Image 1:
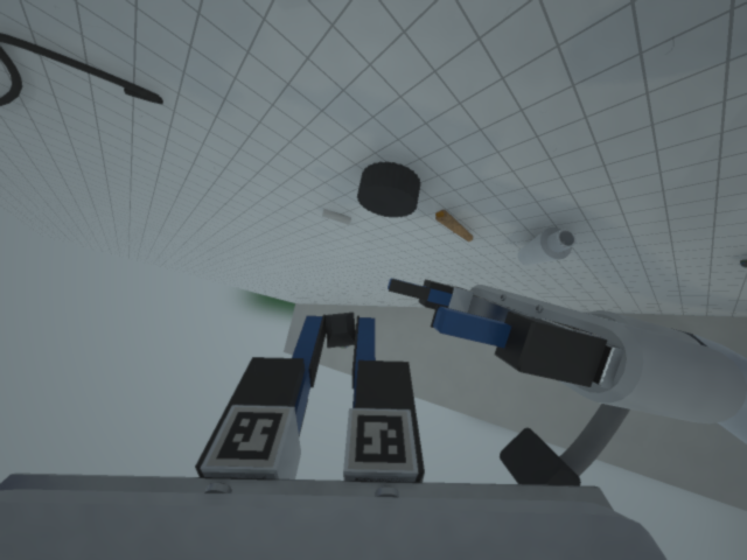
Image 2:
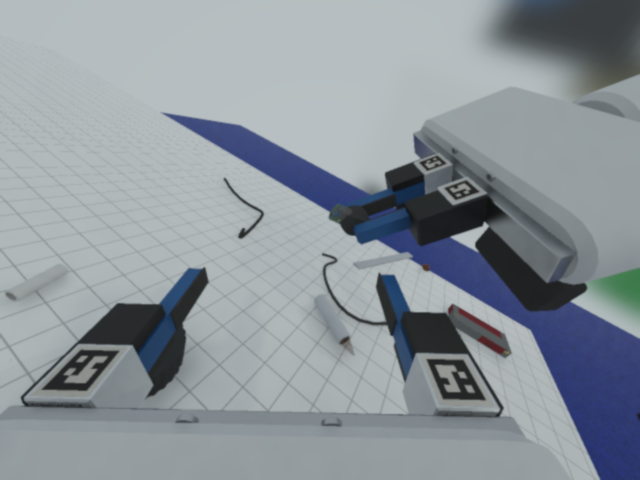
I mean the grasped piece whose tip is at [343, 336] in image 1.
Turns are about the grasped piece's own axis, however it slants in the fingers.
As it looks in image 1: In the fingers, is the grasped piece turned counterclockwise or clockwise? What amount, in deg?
counterclockwise, 8°
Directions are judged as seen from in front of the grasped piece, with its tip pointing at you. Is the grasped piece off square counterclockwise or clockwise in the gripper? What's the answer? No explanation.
clockwise
